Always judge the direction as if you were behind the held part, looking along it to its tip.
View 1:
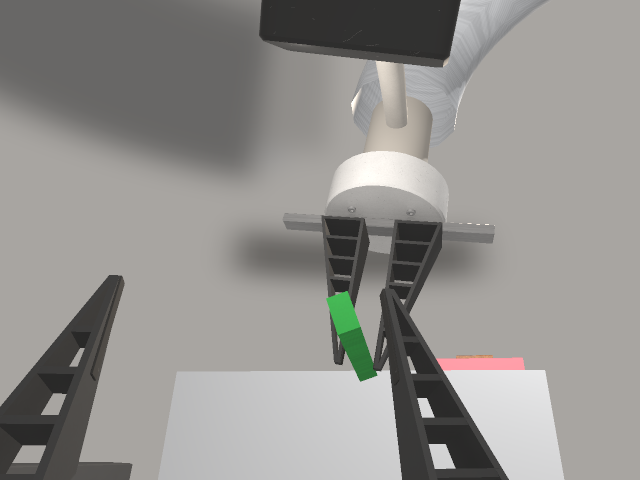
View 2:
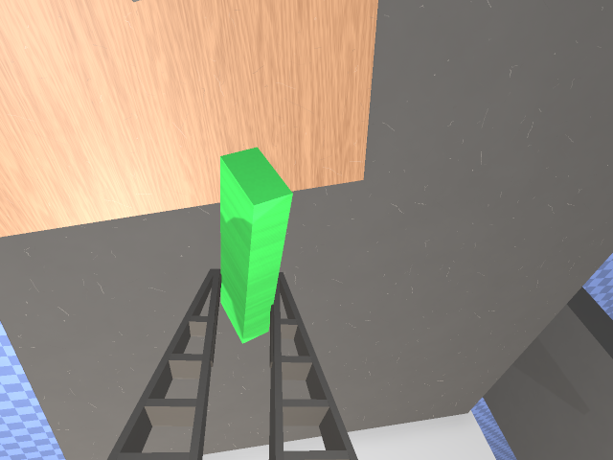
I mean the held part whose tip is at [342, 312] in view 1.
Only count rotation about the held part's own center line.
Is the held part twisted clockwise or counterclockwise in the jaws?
Clockwise

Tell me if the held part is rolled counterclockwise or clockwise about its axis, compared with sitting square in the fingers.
Clockwise
